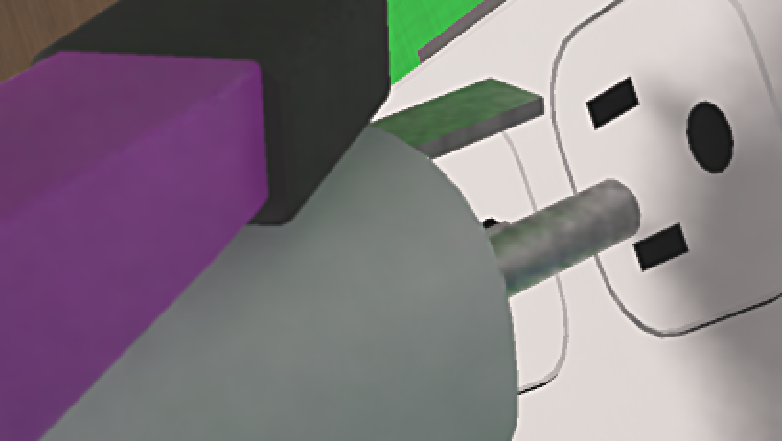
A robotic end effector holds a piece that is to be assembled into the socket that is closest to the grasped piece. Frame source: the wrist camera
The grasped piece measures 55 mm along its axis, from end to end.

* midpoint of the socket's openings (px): (669, 158)
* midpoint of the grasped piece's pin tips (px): (571, 185)
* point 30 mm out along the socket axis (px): (324, 242)
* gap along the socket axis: 9 mm
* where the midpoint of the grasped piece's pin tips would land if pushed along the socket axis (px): (659, 163)
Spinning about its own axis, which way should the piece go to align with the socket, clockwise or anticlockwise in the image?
It should go anticlockwise.
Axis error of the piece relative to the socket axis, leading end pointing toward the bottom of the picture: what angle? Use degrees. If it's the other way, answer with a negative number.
-9
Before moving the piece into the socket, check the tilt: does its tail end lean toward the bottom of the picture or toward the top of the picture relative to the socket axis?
down
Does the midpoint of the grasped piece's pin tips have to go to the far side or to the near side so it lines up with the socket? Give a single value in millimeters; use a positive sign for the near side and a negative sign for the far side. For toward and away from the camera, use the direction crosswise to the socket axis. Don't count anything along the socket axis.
2
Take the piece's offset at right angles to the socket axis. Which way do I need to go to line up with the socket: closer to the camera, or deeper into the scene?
Closer to the camera.
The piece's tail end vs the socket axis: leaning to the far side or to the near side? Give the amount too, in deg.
near side, 3°
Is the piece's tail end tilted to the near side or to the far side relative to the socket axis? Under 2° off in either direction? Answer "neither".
near side
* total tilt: 9°
